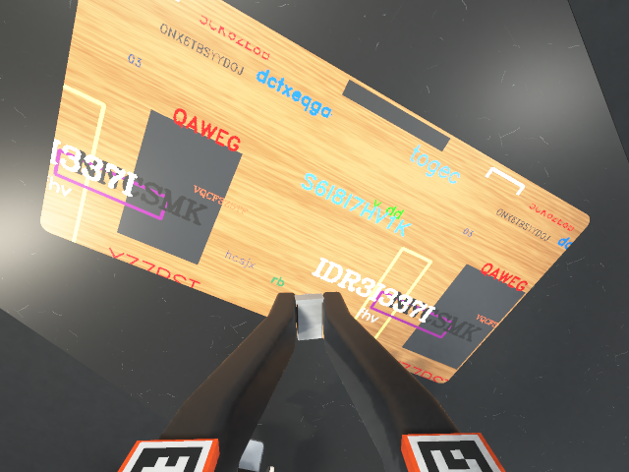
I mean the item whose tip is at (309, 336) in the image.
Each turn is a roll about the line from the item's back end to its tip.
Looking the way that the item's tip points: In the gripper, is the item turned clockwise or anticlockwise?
anticlockwise
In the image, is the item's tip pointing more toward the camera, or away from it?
away
